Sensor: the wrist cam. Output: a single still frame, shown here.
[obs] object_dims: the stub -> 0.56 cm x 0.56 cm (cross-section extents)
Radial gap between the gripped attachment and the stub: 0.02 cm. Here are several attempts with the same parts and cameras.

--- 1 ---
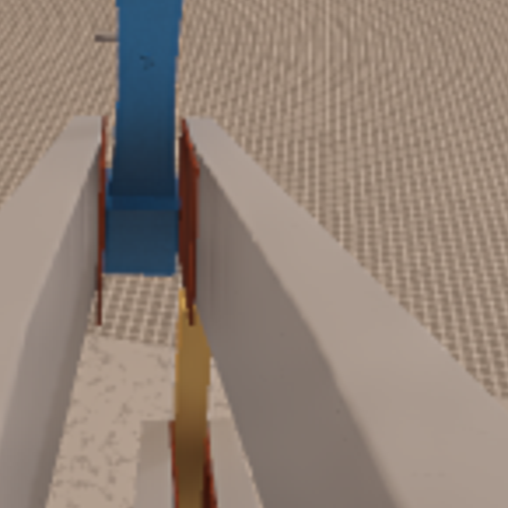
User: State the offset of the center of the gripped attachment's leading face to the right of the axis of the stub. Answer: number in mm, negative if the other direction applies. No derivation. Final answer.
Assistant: -10.1

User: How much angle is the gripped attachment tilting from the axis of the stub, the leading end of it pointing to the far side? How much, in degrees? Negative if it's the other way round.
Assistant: 2

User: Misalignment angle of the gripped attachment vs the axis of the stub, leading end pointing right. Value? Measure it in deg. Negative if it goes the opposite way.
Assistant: 0

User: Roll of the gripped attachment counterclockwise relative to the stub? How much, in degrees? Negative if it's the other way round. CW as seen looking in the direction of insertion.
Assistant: -1

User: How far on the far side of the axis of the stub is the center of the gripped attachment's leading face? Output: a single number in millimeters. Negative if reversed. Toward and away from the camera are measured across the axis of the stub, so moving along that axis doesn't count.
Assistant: -1.8

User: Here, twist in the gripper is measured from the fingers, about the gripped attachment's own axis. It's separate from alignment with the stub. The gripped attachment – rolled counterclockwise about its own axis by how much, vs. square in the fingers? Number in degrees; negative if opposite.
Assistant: 0

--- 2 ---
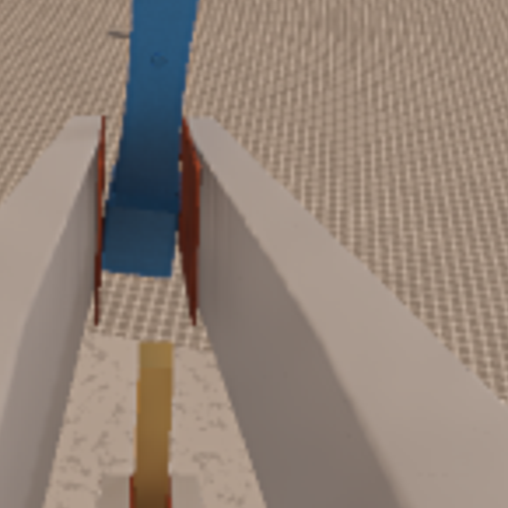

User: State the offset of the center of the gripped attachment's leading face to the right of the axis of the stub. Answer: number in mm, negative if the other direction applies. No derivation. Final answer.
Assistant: -3.7

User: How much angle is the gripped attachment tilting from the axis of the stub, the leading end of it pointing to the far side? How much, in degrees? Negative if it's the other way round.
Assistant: 0

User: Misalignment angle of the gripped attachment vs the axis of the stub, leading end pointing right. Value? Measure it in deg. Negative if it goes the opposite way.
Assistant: -3

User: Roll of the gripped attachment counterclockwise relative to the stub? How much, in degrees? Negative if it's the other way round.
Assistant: -5

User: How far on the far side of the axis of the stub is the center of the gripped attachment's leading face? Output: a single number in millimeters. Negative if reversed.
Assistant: 10.5

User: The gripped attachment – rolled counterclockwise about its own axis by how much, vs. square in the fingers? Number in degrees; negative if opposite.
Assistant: -5

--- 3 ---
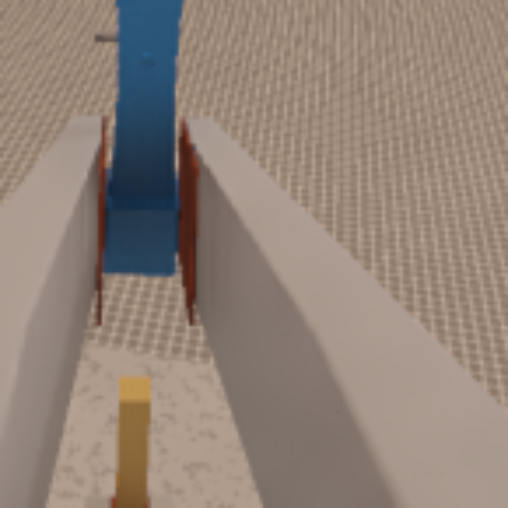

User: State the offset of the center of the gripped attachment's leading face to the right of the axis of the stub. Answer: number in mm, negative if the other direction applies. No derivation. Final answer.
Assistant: 0.0

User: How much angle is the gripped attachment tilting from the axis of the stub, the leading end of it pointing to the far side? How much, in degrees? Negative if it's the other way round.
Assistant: 0

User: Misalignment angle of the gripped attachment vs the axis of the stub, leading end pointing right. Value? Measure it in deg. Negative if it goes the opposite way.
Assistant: 0

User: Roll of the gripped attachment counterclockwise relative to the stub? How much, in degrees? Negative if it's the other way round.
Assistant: 0

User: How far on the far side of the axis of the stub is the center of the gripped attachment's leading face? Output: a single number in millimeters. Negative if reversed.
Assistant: 0.0

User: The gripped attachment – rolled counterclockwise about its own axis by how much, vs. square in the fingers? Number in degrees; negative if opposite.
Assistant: 0

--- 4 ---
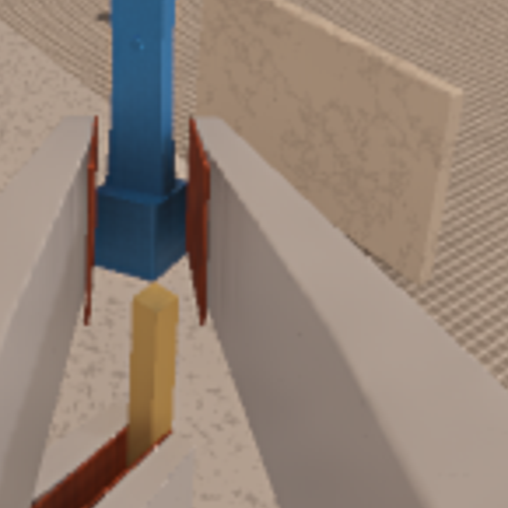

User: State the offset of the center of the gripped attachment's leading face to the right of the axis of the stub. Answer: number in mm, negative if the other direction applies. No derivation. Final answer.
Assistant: -2.9

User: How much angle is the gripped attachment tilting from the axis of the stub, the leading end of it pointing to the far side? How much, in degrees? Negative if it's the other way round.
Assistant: -12

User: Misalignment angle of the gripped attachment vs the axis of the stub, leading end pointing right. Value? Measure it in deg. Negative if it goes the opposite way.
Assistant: 2

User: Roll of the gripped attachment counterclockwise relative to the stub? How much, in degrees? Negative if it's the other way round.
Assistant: 13

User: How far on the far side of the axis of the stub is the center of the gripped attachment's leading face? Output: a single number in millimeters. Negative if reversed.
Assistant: -0.1

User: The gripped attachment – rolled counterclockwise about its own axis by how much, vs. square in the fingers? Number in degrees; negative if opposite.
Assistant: -30

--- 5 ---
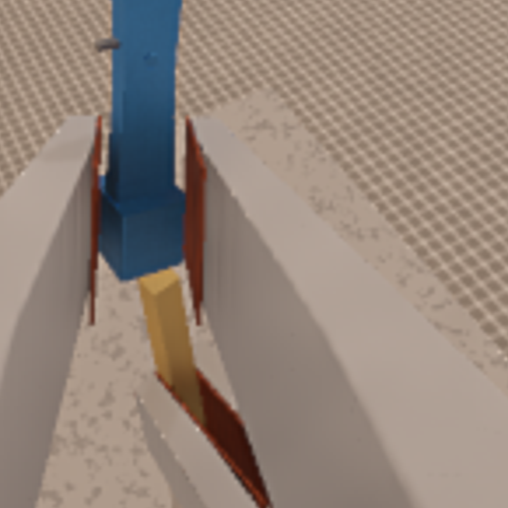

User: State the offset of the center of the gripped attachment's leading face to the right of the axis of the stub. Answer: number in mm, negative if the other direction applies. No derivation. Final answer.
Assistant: -2.6

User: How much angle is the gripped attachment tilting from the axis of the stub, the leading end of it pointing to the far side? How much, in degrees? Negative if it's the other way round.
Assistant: -12

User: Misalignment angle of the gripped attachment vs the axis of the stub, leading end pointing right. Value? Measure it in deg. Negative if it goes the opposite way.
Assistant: -11

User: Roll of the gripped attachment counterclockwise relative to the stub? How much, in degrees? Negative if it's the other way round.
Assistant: -8

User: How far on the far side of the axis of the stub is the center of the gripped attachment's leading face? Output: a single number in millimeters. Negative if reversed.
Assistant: -3.0

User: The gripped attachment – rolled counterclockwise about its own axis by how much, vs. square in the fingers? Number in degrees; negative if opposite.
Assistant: 26

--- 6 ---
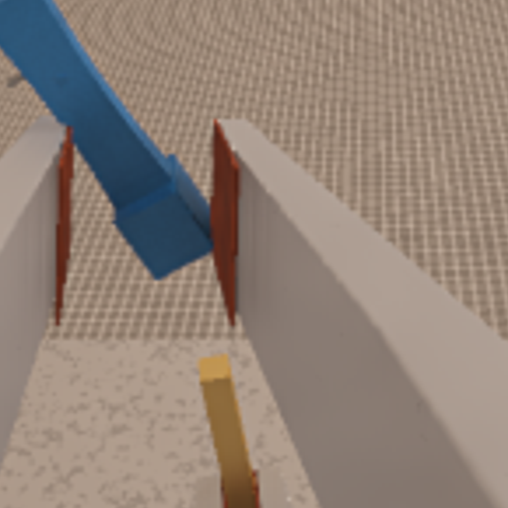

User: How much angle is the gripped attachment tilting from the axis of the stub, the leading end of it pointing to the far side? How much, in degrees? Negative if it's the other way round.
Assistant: -3

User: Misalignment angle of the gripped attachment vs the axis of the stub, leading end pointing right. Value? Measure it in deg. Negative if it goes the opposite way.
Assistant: 20

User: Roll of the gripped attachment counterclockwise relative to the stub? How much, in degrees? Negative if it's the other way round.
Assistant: 1

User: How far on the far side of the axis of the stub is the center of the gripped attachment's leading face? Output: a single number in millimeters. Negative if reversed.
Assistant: -5.6

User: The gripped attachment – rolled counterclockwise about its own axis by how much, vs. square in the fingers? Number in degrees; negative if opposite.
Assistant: -1

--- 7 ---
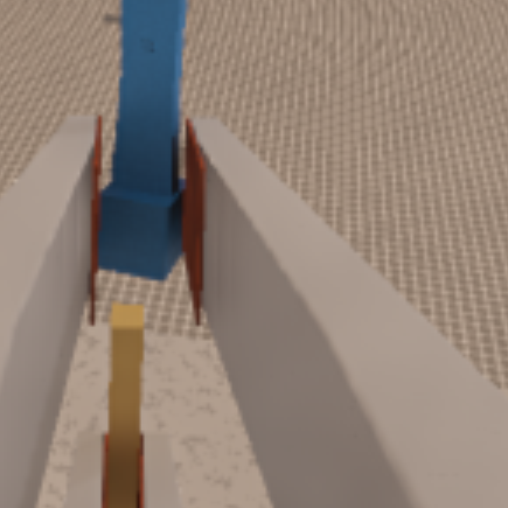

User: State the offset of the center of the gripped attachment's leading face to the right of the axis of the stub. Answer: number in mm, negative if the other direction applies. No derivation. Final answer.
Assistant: 2.0

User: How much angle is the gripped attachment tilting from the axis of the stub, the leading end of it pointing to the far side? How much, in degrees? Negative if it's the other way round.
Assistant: -11

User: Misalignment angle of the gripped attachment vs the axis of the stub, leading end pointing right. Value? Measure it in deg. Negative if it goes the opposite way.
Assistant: -1

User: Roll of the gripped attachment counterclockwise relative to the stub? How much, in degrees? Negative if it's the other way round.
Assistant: -20

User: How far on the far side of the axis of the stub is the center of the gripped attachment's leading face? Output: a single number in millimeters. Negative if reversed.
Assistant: -0.9

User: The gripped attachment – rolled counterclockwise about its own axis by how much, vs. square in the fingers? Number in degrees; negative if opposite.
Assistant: -20

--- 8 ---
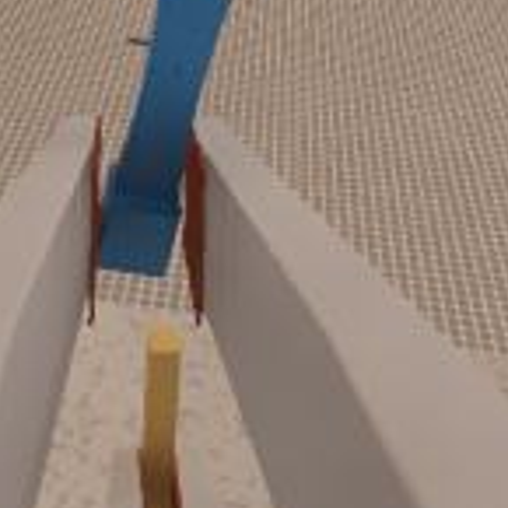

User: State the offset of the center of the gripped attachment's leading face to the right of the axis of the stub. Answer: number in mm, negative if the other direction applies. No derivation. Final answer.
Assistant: -6.7

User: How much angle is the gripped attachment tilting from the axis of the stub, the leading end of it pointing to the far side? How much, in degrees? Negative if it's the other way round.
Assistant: 1

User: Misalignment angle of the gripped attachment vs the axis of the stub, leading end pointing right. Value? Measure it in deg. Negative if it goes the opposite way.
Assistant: -10

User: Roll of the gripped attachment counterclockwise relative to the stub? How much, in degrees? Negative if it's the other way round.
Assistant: -3

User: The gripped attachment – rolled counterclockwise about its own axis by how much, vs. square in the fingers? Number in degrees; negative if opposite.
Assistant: 0
